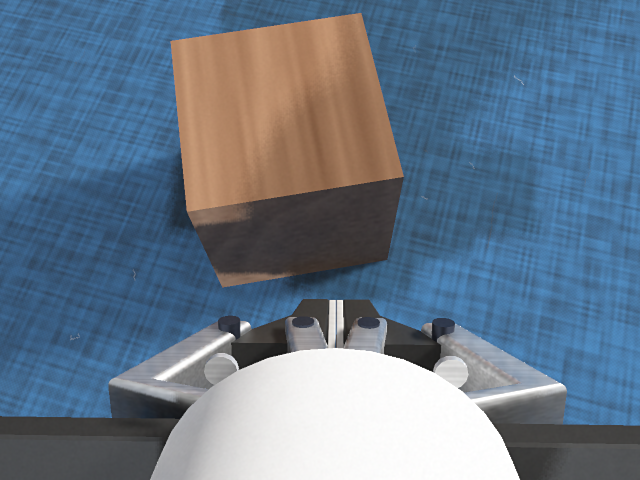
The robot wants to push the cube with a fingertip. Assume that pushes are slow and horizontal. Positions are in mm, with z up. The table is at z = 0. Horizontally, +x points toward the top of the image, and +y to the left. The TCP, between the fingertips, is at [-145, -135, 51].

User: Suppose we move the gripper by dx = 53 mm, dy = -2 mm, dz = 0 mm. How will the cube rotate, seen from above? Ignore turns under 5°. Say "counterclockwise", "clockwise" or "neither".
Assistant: counterclockwise

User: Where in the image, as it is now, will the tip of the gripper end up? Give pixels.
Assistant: [341, 150]

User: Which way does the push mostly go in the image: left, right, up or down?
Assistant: up

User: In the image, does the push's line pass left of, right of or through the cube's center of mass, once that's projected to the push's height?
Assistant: Right of it

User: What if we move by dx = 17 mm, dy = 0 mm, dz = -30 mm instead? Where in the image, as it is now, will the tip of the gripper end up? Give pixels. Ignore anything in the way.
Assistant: [334, 312]

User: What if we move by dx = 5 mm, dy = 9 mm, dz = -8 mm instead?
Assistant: [300, 333]

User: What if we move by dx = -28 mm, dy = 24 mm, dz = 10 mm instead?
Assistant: [221, 461]

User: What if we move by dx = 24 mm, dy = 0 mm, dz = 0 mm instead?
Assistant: [334, 250]

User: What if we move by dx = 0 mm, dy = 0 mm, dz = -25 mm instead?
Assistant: [335, 366]

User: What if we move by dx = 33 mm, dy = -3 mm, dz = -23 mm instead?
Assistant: [344, 252]
